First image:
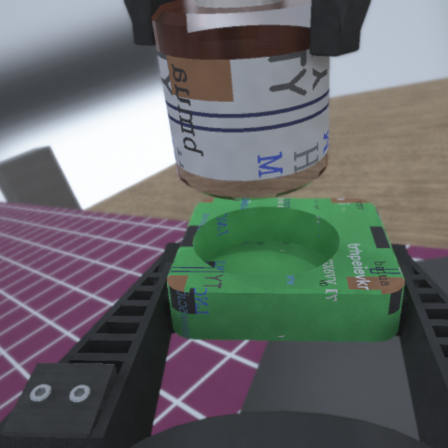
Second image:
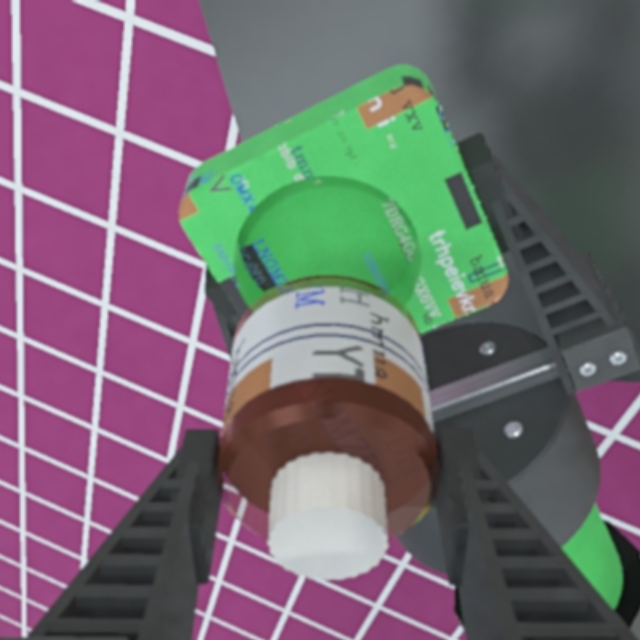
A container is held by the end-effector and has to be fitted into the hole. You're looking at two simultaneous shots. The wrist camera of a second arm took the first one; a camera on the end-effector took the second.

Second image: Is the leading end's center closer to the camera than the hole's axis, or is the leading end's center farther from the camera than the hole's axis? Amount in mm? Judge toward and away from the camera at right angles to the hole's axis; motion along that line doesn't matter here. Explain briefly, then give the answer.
The second image: leading end at [326, 347], hole at [327, 265]
The first image: leading end at [253, 167], hole at [266, 237]
Let g be the gap along the axis, d the offset away from the second image's camera, and s the offset to the right in the second image
s ≈ -0.1 mm
In the second image it looks 17.9 mm out along the axis: 0.47 g + 0.88 d = 17.9
In the first image it looks 19.0 mm out along the axis: 0.88 g - 0.42 d - 0.23 s = 19.0
Solving: g = 24.9 mm, d = 7.0 mm
Answer: 7.0 mm farther
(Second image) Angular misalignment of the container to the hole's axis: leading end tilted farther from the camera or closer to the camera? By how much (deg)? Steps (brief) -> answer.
If it were straight, the container would be seen about 34° from end-on
It's seen about 39° from end-on
Its tail end leans 39 - 34 = 5° farther from the camera, so its leading end points closer to the camera
Answer: 5 degrees closer
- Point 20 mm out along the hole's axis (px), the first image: [265, 176]
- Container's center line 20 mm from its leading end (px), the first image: [247, 95]
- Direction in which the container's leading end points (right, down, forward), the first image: [0.05, 0.85, 0.52]
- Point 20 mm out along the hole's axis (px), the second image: [327, 308]
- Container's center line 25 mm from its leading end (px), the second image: [327, 427]
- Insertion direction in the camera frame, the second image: [0.03, -0.59, 0.80]
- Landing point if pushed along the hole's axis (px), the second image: [326, 290]
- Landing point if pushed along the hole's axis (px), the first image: [255, 247]
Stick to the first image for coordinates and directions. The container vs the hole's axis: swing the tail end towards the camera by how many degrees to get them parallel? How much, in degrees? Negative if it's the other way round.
-4
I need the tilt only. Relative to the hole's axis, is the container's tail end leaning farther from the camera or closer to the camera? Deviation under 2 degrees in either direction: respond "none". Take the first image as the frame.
Closer
